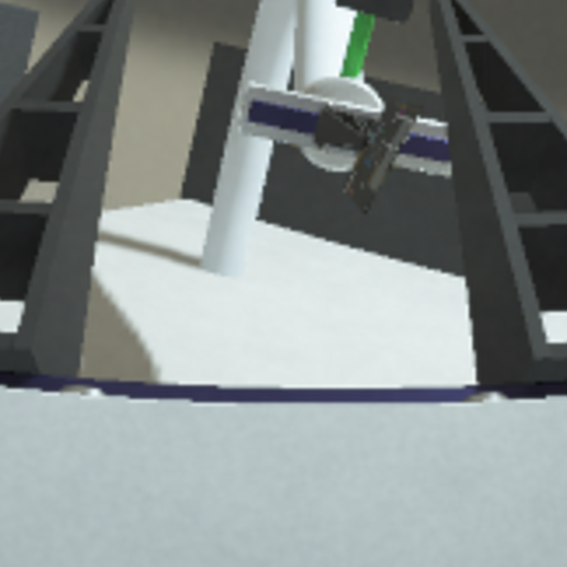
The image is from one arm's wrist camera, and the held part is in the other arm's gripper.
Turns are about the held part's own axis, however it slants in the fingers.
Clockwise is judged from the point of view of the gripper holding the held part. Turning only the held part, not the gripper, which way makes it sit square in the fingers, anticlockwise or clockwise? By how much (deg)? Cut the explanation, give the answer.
15° clockwise

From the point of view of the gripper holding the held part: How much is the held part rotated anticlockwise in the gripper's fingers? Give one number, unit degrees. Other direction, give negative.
15

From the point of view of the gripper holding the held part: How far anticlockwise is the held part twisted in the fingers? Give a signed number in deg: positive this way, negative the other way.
15
